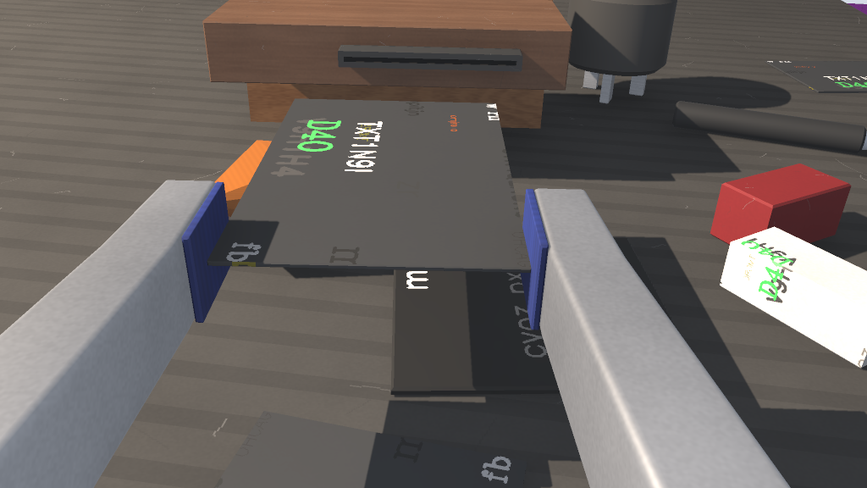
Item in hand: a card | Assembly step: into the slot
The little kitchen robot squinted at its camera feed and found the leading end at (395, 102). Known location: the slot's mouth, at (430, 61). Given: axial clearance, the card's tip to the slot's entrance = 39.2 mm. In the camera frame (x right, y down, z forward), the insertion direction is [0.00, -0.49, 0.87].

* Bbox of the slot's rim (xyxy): [346, 56, 514, 65]
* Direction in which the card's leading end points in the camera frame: [0.00, -0.49, 0.87]
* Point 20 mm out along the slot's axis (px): (429, 79)
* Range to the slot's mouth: 23.7 cm
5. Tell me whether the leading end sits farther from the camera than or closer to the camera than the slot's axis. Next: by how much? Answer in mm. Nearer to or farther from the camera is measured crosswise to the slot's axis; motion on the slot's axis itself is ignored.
Farther, 1 mm
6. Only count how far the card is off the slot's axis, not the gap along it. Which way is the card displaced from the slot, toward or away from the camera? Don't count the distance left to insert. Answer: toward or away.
away
